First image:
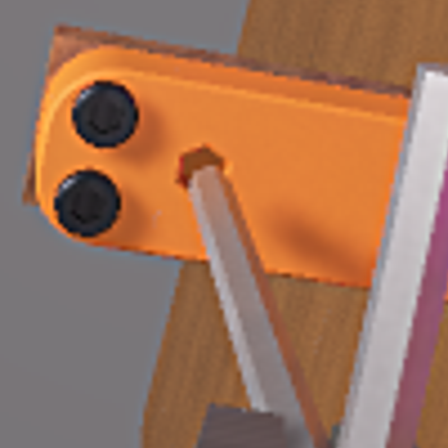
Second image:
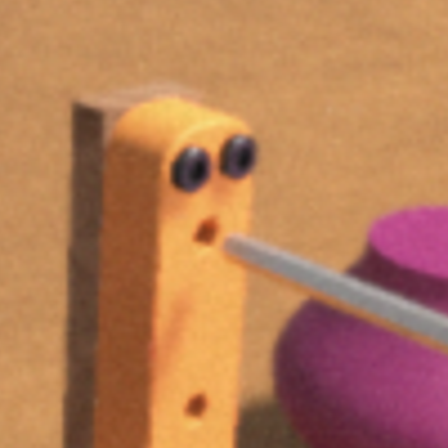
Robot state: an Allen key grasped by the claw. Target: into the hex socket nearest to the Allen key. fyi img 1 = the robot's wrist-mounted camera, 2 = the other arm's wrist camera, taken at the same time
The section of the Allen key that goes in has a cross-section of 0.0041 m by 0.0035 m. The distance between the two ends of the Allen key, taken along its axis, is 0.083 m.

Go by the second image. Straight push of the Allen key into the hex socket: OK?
Yes. It's lined up and straight, so push it straight in.
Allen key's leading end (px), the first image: (209, 184)
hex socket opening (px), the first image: (203, 172)
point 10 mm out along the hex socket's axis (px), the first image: (212, 201)
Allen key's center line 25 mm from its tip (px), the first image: (236, 265)
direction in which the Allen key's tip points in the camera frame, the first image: [-0.12, -0.10, 0.99]
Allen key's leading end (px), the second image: (229, 245)
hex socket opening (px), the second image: (207, 235)
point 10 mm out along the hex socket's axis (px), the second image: (261, 257)
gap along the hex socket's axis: 4.2 mm
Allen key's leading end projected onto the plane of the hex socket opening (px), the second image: (207, 236)
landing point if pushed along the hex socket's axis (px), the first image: (205, 172)
